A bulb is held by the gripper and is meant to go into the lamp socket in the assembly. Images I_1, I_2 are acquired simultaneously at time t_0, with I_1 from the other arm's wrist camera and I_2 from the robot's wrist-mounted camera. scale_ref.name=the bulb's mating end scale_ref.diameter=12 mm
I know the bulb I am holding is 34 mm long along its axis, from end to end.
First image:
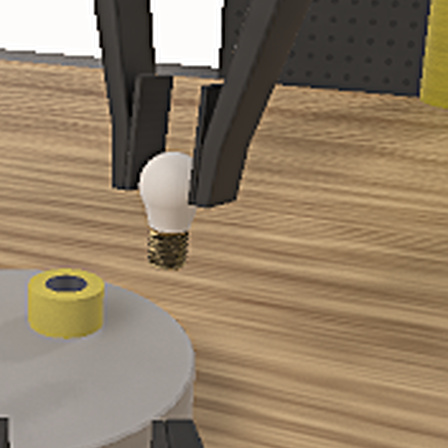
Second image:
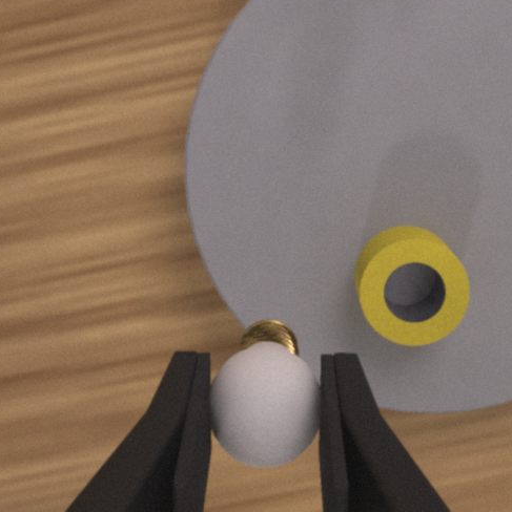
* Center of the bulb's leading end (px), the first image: (166, 263)
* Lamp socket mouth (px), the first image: (66, 283)
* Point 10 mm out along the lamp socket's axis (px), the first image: (66, 254)
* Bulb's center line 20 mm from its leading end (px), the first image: (171, 200)
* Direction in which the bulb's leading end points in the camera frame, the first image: [-0.05, 0.96, 0.26]
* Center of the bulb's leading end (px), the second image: (269, 346)
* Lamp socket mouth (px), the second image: (414, 292)
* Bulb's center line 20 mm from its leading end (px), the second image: (266, 392)
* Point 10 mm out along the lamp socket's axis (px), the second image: (422, 307)
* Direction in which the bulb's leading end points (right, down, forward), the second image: [0.03, -0.14, 0.99]
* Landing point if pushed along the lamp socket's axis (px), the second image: (270, 325)
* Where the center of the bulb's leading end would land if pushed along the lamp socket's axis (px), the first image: (164, 300)
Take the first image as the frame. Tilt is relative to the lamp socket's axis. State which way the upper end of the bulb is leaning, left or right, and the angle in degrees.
Right, 2 degrees
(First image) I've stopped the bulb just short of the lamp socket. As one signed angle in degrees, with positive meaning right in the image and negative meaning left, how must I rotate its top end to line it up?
-2°
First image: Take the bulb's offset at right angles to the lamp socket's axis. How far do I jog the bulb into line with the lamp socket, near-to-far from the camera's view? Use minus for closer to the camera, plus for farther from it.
+9.8 mm
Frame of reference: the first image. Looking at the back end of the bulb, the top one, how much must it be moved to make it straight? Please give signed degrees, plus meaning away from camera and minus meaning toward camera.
-2°
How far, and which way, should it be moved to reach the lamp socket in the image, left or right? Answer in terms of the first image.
30.5 mm left
